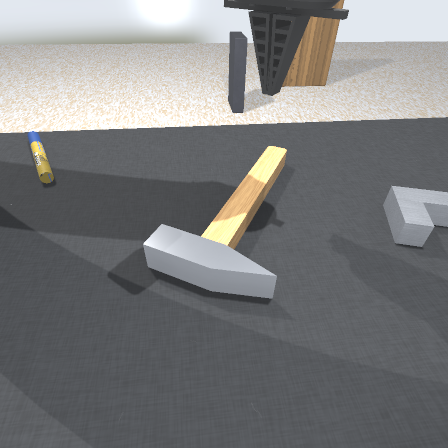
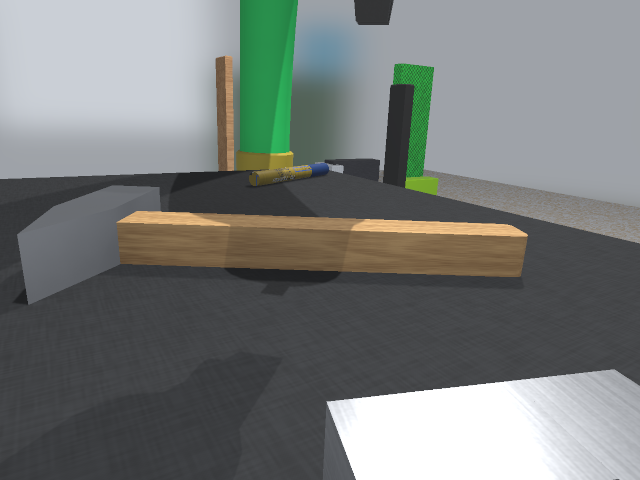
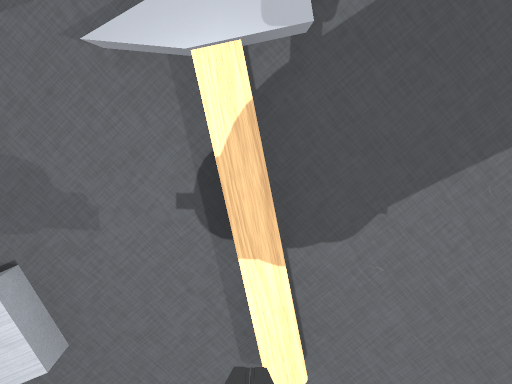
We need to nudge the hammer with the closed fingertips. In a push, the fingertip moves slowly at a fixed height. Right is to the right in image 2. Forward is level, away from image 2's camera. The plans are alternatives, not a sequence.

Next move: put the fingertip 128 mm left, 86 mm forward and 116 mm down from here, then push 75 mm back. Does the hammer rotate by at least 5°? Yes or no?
No

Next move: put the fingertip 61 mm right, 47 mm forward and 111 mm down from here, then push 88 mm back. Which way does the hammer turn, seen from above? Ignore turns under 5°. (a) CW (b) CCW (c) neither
a

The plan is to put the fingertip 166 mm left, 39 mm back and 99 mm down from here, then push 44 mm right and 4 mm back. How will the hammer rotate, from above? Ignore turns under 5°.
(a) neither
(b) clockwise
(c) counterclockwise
c

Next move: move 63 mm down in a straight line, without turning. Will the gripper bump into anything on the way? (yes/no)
no

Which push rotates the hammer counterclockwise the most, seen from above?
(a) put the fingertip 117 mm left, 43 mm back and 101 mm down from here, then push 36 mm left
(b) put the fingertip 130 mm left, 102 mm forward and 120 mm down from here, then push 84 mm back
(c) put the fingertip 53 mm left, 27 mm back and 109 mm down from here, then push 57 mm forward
(c)

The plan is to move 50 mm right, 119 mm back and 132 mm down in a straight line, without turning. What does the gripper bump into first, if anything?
The table

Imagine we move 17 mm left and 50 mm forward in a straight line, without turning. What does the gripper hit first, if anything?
Nothing

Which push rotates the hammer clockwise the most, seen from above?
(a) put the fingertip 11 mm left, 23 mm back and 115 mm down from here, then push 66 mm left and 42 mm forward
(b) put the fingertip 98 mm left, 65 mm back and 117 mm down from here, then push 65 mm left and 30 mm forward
(b)
